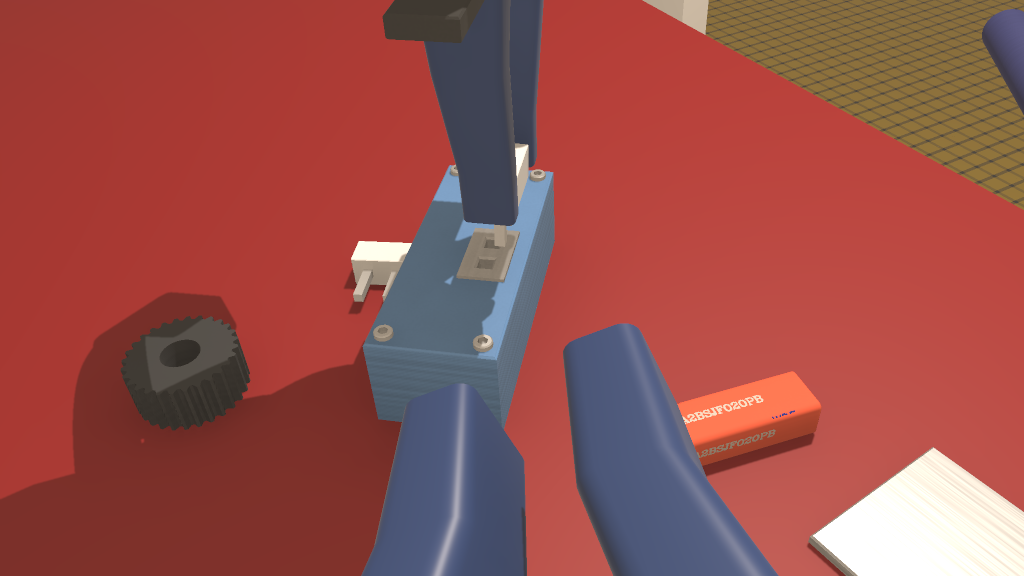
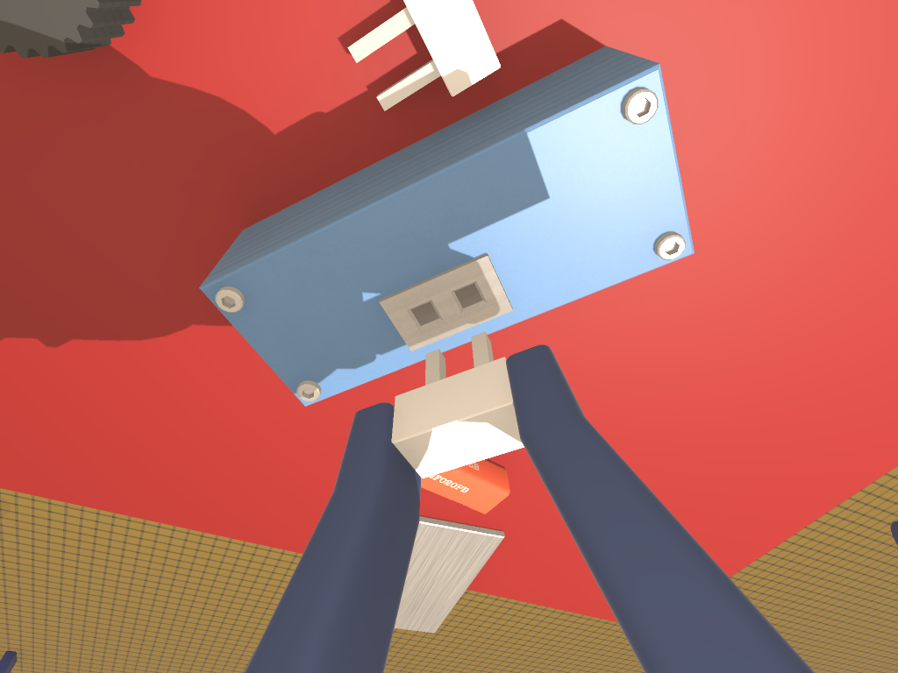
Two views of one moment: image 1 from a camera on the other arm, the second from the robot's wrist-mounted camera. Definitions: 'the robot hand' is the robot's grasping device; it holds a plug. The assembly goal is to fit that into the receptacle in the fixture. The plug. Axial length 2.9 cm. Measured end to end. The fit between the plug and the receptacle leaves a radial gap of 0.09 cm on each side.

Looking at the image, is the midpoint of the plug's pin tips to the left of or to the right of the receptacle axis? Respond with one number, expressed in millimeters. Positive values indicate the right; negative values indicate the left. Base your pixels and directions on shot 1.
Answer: 6.0
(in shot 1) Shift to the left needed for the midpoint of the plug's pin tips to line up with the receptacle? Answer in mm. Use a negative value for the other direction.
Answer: 6.0
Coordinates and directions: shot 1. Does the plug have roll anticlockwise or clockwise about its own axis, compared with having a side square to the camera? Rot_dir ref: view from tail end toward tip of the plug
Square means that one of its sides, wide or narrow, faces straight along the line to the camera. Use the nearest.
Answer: Clockwise
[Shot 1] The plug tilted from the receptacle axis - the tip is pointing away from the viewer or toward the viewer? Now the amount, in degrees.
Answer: Away, 2.0°
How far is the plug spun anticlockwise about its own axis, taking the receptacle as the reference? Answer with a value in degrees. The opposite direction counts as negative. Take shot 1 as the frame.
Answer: 0.0
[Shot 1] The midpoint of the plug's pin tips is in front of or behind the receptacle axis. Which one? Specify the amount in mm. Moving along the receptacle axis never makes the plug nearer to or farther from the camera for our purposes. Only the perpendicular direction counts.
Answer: In front, 1.9 mm
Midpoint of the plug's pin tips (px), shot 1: x=504, y=232
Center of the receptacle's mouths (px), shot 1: x=489, y=252
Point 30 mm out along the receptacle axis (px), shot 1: x=483, y=182
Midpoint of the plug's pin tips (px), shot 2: x=458, y=348
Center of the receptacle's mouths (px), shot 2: x=446, y=306
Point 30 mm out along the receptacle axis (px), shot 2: x=451, y=386
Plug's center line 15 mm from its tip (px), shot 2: x=460, y=391
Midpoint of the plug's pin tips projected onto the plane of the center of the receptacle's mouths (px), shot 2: x=456, y=325
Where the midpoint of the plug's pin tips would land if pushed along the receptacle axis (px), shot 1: x=505, y=254
